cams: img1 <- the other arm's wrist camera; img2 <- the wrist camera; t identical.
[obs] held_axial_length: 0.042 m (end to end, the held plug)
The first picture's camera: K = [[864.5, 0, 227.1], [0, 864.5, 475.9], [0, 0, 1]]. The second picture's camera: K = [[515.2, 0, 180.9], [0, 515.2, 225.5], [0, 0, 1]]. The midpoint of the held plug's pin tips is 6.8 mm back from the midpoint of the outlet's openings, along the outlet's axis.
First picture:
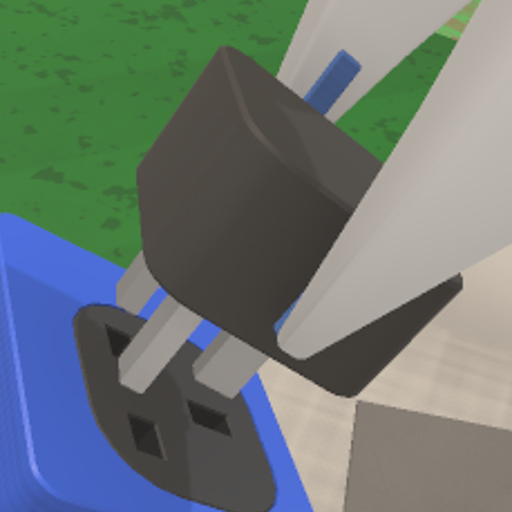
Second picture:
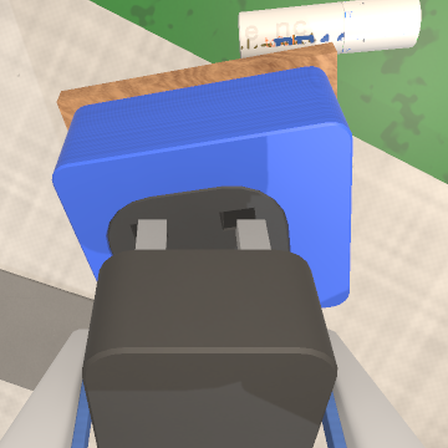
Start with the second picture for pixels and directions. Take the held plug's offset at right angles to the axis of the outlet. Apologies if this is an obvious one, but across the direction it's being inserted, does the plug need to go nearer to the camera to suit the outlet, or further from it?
further
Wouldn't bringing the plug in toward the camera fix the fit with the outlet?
No
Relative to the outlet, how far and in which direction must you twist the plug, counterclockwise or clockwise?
Twist it 11° counterclockwise.
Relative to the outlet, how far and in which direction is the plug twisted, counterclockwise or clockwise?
It's twisted 11° clockwise.
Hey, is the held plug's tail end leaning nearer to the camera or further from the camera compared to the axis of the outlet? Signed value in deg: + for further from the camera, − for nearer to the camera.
-1
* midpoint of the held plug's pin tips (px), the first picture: (174, 364)
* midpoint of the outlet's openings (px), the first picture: (178, 405)
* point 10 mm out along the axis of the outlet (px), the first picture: (213, 367)
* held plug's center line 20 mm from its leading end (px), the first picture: (248, 274)
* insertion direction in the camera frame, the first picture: [-0.62, 0.61, 0.49]
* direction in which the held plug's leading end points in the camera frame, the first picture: [-0.60, 0.63, 0.49]
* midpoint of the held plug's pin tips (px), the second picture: (200, 255)
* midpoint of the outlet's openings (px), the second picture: (200, 252)
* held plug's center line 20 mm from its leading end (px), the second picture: (203, 321)
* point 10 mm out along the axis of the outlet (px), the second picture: (200, 282)
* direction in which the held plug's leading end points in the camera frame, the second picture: [0.00, -0.65, 0.76]
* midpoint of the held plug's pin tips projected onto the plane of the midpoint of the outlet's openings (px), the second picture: (200, 236)
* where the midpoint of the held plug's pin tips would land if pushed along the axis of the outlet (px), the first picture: (151, 391)
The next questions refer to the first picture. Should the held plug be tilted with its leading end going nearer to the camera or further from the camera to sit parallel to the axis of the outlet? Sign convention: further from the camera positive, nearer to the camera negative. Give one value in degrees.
1
